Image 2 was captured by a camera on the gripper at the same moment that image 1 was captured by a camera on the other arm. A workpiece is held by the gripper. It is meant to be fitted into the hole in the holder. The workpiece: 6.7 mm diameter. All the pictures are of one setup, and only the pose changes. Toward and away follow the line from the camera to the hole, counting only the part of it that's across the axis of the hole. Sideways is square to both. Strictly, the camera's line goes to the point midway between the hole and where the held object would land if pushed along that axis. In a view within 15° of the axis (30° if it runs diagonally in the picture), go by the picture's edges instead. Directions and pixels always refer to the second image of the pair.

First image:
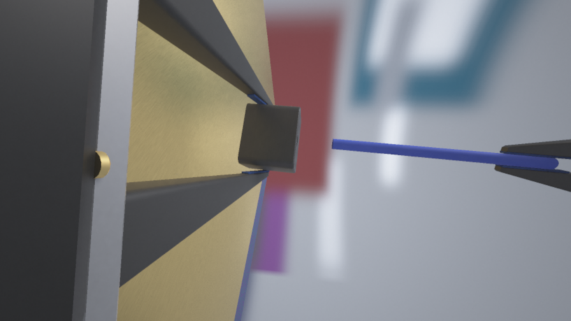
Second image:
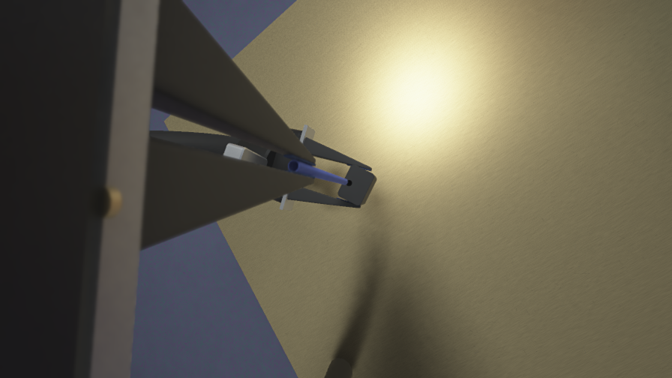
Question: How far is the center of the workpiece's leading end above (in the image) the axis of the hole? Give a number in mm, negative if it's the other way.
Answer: 0.0
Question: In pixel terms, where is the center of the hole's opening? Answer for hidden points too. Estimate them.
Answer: [349, 183]
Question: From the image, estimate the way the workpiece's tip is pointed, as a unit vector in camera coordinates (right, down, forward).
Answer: [0.26, 0.04, 0.96]

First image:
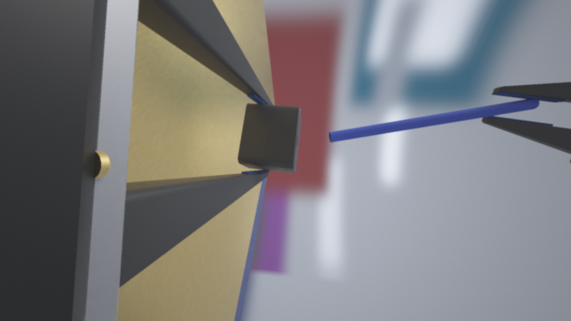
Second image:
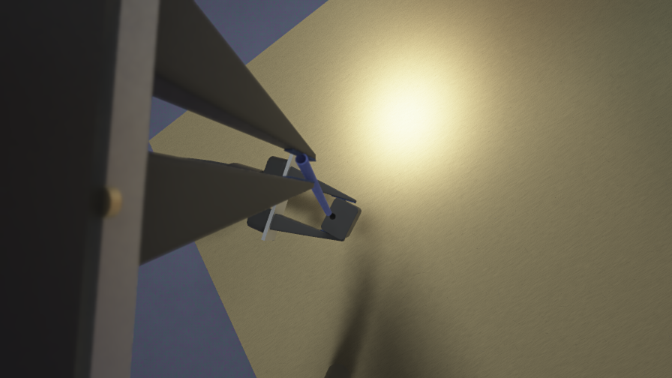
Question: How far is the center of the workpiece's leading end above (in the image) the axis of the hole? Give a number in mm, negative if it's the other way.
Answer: 4.0
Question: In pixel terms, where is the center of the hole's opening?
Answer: [332, 216]
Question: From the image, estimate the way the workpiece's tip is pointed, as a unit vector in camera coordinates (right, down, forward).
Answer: [0.09, 0.34, 0.94]

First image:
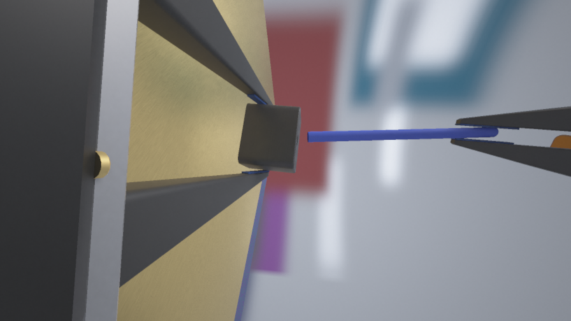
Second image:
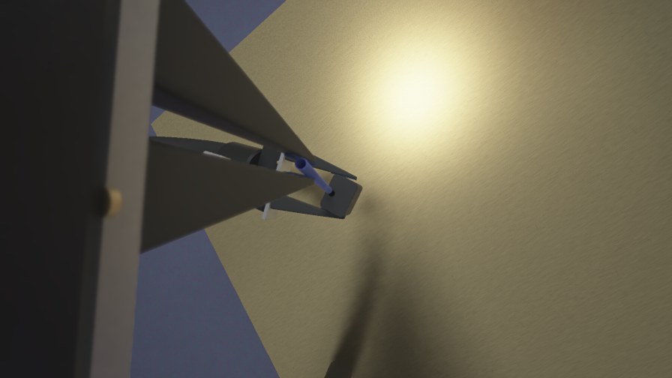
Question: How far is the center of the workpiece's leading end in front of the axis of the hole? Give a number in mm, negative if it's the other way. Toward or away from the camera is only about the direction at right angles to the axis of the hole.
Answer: -1.4
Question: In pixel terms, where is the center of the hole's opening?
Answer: [331, 193]
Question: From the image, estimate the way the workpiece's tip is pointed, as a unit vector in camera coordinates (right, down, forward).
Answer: [0.09, 0.12, 0.99]

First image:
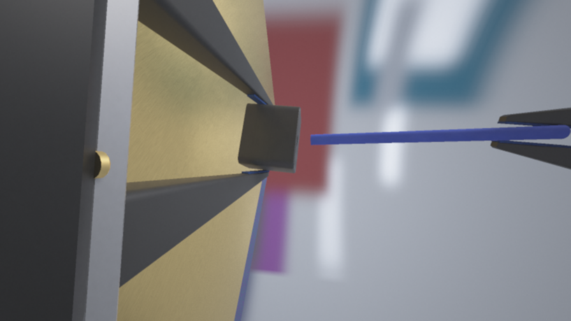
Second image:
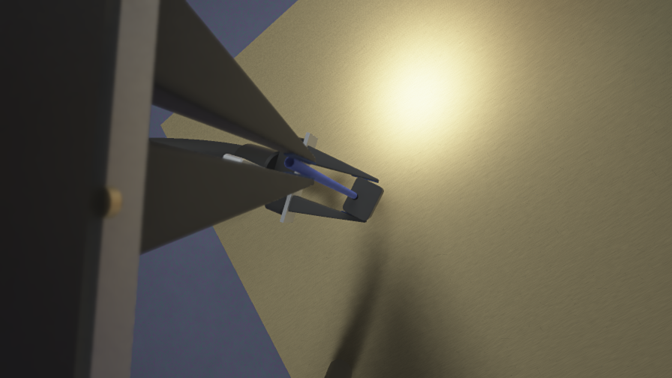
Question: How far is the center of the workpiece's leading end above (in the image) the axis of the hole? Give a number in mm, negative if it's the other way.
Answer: 1.2
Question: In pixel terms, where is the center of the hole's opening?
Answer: [354, 196]
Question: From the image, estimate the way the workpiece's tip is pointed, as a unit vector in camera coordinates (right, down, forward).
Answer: [0.36, 0.18, 0.92]

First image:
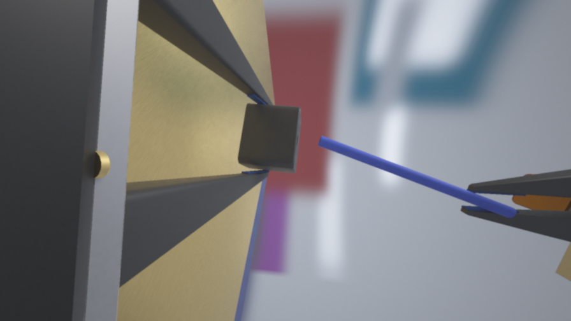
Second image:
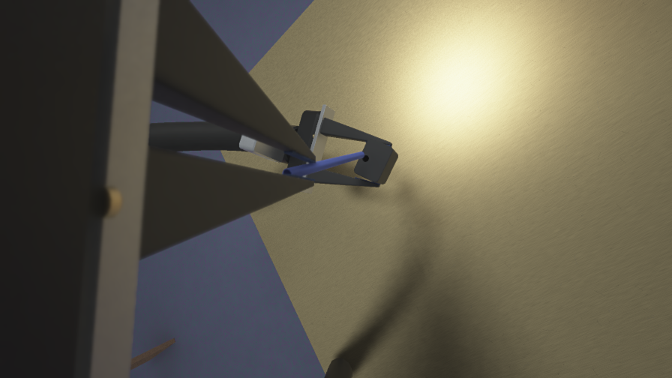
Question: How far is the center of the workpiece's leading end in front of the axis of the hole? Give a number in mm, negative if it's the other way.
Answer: -0.9
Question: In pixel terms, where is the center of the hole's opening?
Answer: [365, 158]
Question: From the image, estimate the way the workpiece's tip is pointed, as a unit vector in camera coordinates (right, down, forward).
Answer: [0.44, -0.22, 0.87]
